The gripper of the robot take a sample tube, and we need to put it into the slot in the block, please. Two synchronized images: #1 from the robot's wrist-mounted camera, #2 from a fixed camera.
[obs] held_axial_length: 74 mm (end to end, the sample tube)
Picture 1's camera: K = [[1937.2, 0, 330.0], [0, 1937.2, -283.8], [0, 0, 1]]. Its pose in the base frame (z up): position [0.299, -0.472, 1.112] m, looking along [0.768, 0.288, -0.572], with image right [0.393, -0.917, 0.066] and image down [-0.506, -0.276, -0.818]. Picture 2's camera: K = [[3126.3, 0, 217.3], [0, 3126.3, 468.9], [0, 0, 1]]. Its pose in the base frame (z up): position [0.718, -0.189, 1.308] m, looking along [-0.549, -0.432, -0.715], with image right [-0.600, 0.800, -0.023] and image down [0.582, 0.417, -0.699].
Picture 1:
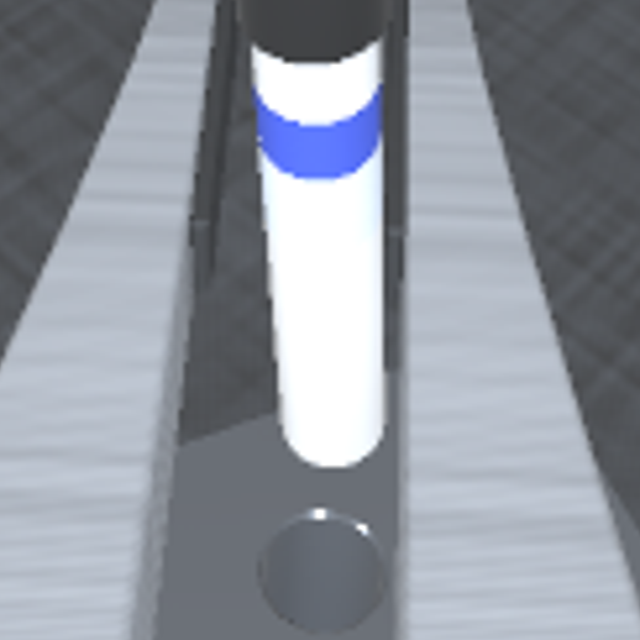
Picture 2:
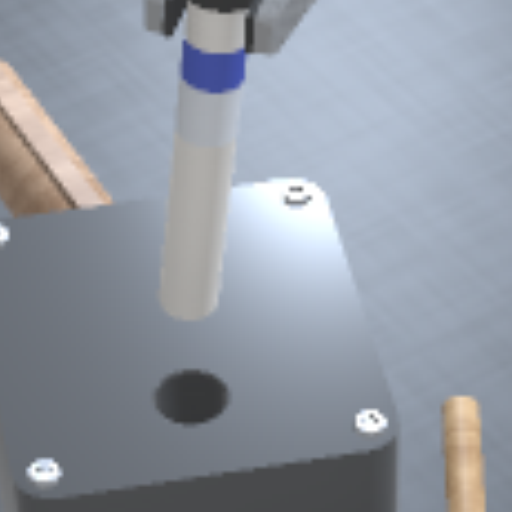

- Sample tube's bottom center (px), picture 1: (333, 423)
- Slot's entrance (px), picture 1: (323, 570)
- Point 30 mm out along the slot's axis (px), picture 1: (342, 395)
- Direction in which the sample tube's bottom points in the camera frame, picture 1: [0.03, 0.76, 0.65]
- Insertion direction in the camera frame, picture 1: [-0.07, 0.82, 0.57]
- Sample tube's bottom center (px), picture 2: (187, 303)
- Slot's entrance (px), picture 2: (190, 397)
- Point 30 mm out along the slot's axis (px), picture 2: (185, 270)
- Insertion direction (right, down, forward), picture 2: [0.02, 0.70, 0.72]
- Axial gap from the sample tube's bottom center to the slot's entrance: 23.7 mm
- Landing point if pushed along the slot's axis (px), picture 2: (191, 402)
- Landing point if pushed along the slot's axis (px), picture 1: (318, 559)
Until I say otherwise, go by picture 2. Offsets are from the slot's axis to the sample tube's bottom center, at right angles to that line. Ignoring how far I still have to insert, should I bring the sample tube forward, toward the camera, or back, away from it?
I should bring it back.
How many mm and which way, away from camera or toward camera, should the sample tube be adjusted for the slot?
1.3 mm away from the camera.
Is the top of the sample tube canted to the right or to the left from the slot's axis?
Right
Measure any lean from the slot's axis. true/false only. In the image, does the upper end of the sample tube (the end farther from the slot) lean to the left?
false
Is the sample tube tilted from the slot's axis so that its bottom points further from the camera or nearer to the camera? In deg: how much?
Nearer, 4°
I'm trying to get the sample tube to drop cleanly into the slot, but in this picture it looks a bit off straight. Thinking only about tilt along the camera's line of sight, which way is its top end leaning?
Away from the camera
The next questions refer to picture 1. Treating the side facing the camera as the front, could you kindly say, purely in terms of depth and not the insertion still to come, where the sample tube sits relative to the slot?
Behind it
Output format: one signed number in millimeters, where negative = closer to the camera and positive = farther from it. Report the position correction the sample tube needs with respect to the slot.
-1.2
